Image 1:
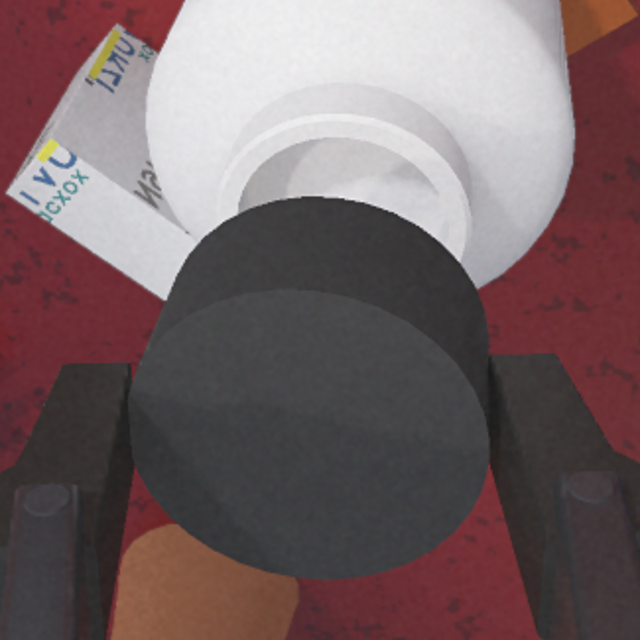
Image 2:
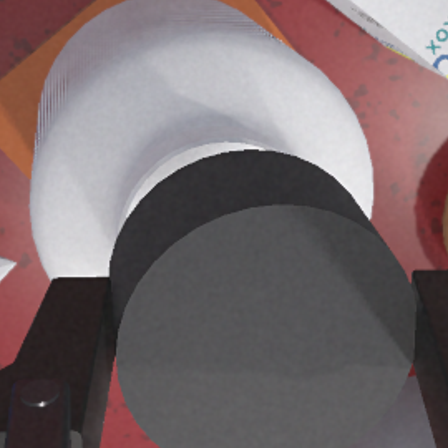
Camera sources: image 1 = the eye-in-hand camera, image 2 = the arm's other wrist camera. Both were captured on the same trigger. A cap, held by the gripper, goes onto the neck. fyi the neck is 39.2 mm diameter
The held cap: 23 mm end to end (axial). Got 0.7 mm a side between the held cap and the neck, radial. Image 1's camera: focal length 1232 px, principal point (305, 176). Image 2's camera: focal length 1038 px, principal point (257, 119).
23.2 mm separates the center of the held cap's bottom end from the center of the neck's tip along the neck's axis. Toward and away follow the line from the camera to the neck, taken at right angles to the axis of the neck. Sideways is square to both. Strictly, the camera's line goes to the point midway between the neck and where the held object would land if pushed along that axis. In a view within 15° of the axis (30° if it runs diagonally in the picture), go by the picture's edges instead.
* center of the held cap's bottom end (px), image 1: (325, 337)
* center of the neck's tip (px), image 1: (341, 227)
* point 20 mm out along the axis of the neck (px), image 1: (327, 310)
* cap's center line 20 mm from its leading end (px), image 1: (307, 430)
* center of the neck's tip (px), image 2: (223, 240)
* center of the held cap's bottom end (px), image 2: (243, 275)
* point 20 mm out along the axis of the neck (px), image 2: (241, 280)
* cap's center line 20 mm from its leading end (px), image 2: (267, 337)
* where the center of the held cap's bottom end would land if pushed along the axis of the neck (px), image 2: (222, 229)
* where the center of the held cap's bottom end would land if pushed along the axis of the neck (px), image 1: (342, 238)
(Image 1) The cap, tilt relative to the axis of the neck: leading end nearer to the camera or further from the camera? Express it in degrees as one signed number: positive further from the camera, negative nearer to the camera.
5
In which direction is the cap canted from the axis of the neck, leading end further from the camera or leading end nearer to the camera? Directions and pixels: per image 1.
further
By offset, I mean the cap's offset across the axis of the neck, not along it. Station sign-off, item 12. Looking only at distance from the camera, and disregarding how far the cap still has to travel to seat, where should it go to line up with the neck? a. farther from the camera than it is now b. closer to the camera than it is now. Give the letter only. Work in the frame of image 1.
b
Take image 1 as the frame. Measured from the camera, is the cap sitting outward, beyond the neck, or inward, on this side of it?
Outward
